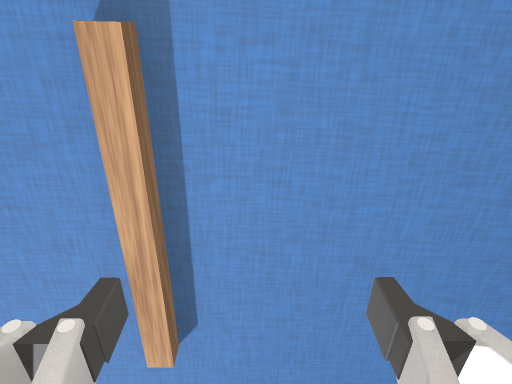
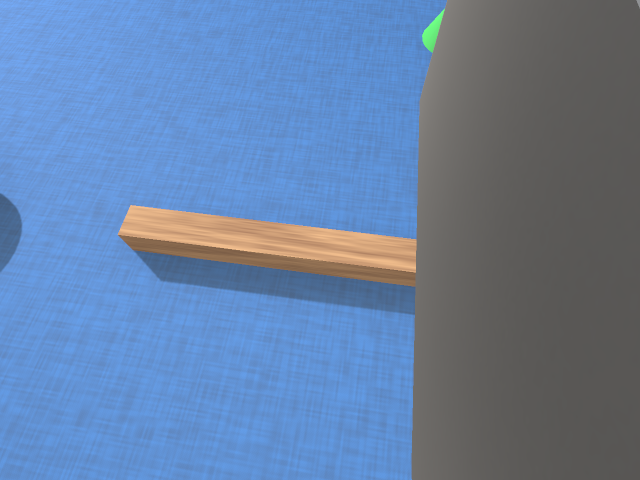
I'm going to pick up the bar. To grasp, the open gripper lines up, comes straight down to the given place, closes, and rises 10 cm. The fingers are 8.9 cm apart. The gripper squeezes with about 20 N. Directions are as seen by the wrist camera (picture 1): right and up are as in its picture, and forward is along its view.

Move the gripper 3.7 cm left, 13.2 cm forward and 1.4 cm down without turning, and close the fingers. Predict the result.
A finger hits the bar on the way in.

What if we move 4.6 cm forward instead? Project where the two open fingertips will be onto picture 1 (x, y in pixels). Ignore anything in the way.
[162, 266] and [337, 266]

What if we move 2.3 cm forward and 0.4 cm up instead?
[146, 271] and [351, 270]
